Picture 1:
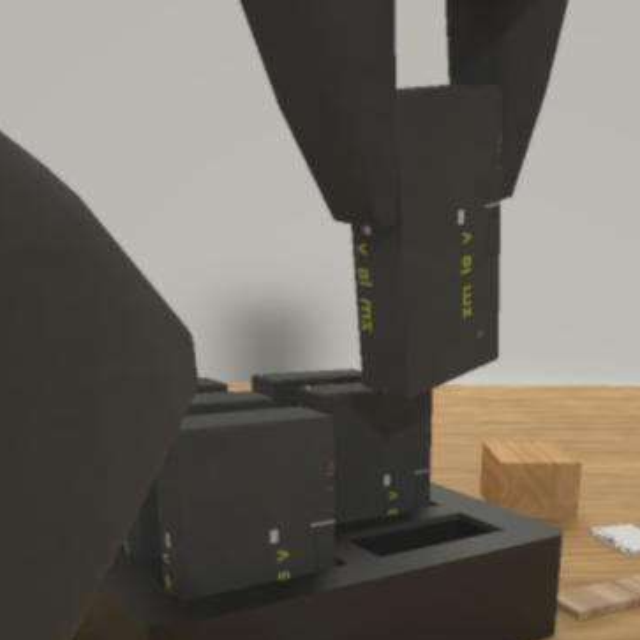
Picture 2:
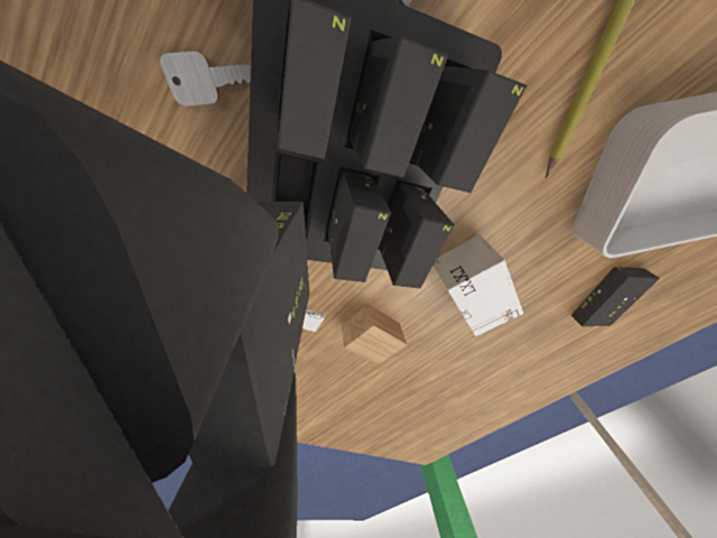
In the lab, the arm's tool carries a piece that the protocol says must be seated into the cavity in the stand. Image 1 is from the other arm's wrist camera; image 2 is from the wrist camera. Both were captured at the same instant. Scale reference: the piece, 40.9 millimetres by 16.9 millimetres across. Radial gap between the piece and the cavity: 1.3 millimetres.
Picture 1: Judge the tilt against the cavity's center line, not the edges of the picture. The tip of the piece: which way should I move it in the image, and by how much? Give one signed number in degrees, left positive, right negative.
3.0°

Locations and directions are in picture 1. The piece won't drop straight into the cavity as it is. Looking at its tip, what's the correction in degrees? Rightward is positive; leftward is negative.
-3.0°

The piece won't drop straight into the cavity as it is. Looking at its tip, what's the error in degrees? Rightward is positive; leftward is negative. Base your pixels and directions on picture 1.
+3.0°

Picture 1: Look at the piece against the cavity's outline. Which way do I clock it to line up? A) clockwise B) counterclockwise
A

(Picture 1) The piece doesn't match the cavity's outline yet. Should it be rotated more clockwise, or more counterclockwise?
It should be rotated more clockwise.

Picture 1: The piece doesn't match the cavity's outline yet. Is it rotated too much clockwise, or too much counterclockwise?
It's rotated too much counterclockwise.

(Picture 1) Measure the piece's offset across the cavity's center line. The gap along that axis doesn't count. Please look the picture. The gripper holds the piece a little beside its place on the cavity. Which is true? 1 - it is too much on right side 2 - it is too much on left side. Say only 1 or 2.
1

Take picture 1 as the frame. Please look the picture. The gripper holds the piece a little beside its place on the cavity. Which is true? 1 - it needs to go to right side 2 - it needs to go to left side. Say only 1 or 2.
2

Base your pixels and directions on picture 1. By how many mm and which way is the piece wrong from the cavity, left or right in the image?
2 mm right

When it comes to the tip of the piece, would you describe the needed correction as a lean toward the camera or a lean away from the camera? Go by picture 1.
Toward

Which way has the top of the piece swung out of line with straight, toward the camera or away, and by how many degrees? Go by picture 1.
Toward the camera, 12.7°
